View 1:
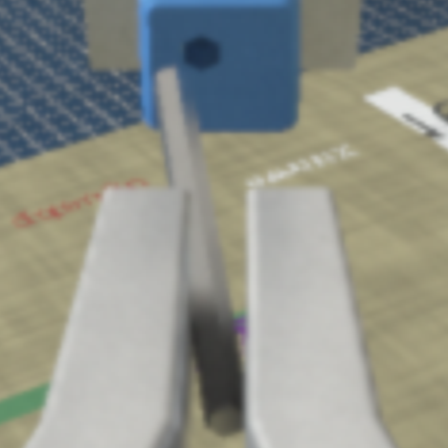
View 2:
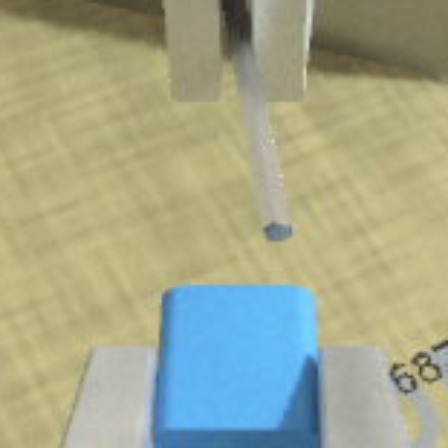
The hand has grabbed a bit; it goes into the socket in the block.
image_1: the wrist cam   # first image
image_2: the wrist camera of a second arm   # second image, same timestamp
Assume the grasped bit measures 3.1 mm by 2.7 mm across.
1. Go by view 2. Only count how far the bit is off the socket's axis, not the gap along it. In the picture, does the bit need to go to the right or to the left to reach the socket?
It needs to go to the left.
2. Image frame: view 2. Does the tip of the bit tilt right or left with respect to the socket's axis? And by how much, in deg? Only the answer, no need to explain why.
7° right
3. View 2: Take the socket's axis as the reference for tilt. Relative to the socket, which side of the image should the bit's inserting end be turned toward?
Left
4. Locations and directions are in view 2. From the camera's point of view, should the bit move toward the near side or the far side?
Toward the far side.
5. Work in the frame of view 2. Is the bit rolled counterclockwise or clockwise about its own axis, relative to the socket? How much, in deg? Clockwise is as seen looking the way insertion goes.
Hard to tell from this view: somewhere between 25° clockwise and 4° counterclockwise. I'd look again from closer, or from another side.
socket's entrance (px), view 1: (201, 53)
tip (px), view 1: (171, 81)
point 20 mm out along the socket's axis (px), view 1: (195, 195)
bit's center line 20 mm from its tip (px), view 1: (197, 236)
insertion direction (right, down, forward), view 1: [0.00, -0.56, 0.83]
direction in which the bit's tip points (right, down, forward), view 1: [-0.13, -0.56, 0.82]
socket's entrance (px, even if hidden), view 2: (255, 319)
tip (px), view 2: (278, 233)
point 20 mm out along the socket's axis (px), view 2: (255, 168)
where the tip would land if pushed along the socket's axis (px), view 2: (279, 300)
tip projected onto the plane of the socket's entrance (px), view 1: (175, 26)
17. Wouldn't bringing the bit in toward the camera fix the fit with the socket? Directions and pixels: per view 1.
No
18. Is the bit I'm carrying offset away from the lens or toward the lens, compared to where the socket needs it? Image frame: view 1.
It's offset toward the lens.
